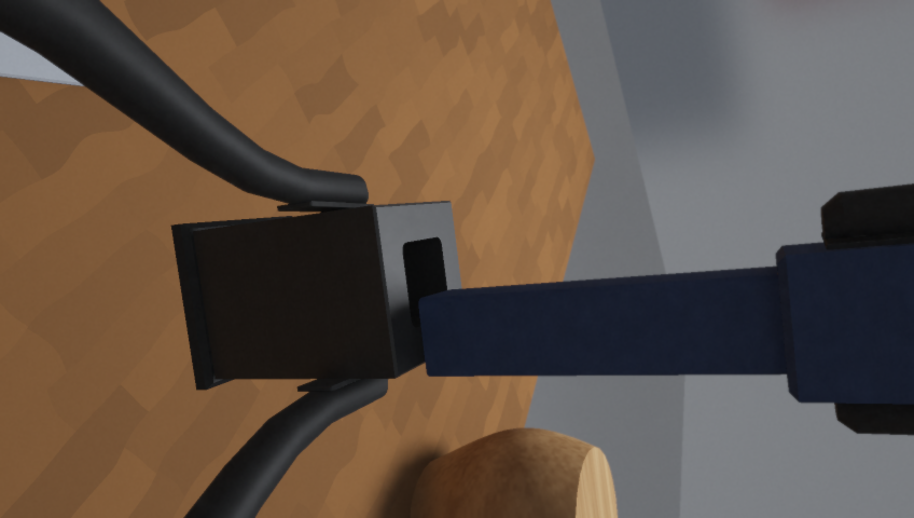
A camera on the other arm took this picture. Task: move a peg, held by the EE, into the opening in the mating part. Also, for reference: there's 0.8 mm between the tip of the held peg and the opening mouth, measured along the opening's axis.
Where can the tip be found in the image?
[440, 331]
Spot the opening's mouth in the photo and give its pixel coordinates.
[427, 280]
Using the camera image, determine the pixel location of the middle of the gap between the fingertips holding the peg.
[829, 316]
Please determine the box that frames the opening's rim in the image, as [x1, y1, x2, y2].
[401, 236, 450, 329]
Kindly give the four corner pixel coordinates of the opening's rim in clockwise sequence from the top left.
[401, 243], [440, 236], [450, 313], [412, 329]
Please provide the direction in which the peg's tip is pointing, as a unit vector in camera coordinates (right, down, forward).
[-0.89, 0.08, 0.44]
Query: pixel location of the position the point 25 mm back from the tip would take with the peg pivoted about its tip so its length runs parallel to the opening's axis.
[586, 325]
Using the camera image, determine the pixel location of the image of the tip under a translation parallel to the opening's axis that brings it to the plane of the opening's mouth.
[436, 331]
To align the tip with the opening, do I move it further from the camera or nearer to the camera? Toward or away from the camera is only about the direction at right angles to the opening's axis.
Nearer
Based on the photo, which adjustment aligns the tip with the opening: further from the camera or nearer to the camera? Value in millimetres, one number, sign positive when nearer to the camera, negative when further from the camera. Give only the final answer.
2.1
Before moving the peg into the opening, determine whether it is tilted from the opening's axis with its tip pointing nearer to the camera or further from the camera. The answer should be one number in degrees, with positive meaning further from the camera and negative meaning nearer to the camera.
0
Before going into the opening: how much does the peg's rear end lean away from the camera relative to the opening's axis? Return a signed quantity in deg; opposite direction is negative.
0
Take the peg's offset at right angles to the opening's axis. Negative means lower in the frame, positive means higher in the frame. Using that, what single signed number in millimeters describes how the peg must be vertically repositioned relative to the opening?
+8.6 mm
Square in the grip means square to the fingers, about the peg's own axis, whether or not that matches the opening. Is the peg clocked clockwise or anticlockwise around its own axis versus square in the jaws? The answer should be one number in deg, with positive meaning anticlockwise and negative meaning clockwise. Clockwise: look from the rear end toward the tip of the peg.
-12
